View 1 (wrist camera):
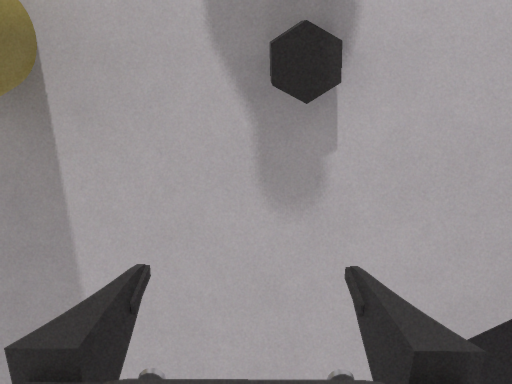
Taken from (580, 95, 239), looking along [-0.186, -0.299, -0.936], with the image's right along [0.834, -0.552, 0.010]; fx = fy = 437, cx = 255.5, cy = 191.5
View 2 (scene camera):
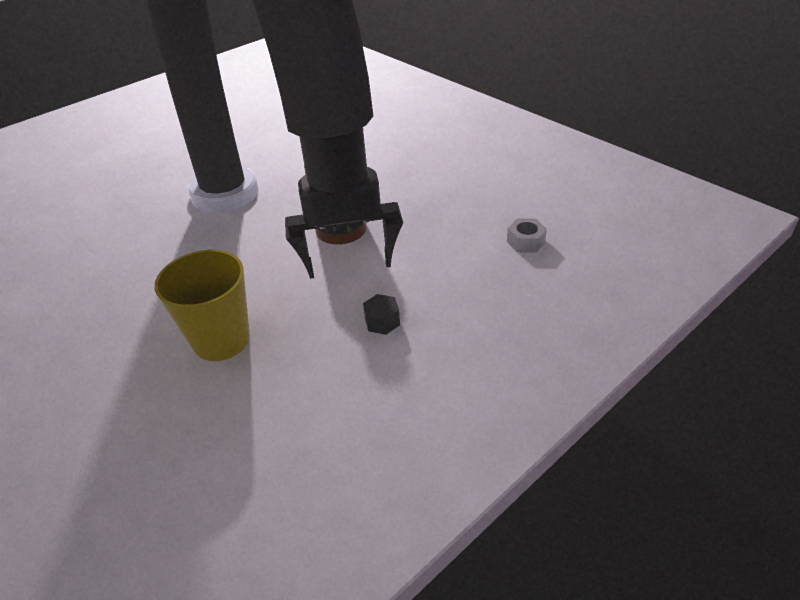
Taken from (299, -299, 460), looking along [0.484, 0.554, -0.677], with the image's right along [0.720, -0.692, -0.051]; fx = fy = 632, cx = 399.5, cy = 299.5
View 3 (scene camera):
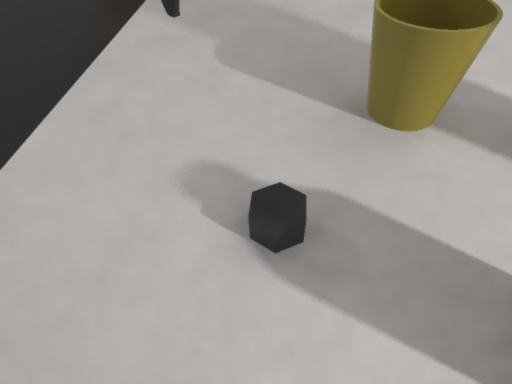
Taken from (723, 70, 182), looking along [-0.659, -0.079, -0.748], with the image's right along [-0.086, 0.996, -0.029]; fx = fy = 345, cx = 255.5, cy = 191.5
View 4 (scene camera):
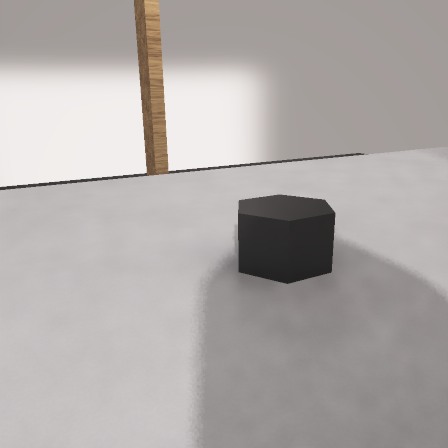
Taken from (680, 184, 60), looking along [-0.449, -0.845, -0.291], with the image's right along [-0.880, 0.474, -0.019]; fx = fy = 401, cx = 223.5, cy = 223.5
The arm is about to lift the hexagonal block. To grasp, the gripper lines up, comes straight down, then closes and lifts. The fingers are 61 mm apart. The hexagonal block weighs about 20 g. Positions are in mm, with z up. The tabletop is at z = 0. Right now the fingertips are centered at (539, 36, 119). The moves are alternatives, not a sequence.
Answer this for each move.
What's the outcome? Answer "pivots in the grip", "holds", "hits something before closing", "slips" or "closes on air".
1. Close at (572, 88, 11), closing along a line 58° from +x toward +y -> closes on air
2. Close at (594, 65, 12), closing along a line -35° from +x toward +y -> holds
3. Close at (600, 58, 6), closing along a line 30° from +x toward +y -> holds
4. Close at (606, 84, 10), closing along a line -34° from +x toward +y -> slips
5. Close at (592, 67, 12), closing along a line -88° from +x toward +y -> holds
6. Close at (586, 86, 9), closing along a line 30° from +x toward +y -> slips
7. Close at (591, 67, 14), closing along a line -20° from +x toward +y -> holds
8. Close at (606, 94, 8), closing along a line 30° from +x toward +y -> hits something before closing
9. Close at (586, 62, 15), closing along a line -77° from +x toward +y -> holds
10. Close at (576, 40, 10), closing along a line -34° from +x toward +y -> closes on air
